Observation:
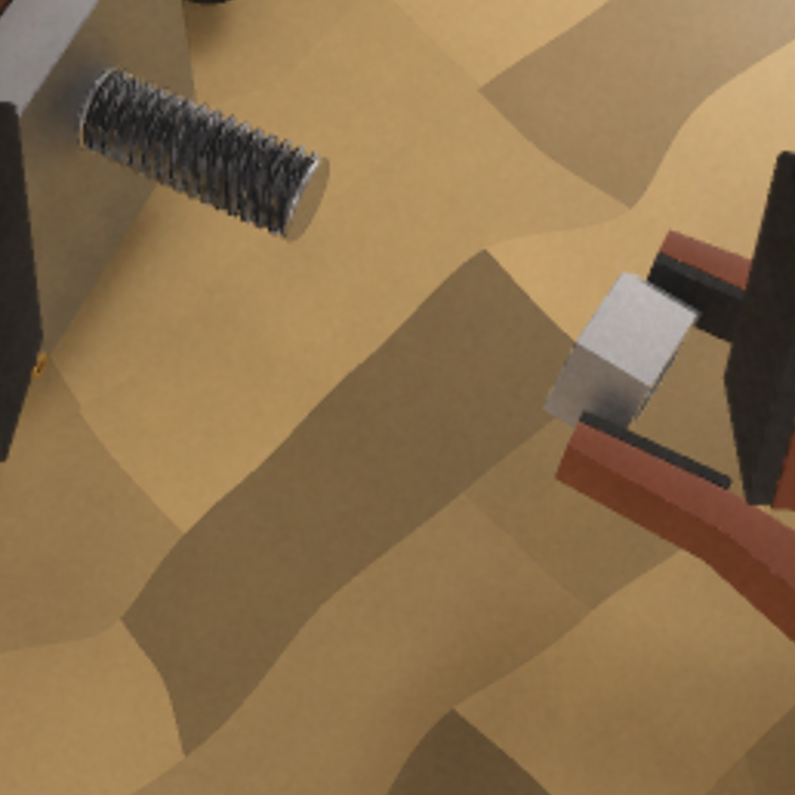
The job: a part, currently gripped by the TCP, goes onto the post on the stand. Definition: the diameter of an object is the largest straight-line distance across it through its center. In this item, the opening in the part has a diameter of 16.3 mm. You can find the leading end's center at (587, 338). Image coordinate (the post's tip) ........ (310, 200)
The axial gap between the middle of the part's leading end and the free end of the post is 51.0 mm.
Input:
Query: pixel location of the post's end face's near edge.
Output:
(301, 196)
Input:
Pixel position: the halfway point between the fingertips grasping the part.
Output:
(612, 353)
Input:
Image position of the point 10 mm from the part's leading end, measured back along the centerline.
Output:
(639, 369)
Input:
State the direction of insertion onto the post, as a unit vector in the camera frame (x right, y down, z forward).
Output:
[-0.90, -0.41, 0.14]
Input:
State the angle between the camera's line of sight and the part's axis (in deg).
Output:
85
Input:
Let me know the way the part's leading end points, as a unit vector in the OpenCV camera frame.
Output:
[-0.84, -0.51, 0.18]
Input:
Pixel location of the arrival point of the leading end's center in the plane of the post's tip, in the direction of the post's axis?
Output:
(310, 215)
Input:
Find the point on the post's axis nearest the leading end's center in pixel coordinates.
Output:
(591, 325)
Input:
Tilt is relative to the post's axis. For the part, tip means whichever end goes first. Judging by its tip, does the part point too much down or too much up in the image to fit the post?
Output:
up
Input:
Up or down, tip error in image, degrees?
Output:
Up 7°
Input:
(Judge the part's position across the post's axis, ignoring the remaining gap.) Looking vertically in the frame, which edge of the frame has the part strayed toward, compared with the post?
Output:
The bottom edge
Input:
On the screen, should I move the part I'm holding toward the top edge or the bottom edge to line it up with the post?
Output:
top
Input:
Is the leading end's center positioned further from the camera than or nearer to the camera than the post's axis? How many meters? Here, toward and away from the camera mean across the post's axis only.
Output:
Unclear from this view: probably between 0.0040 m nearer and 0.0060 m further. A closer look or another angle would help.
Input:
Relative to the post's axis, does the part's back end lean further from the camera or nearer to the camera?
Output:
Nearer
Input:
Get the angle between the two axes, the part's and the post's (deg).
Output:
8
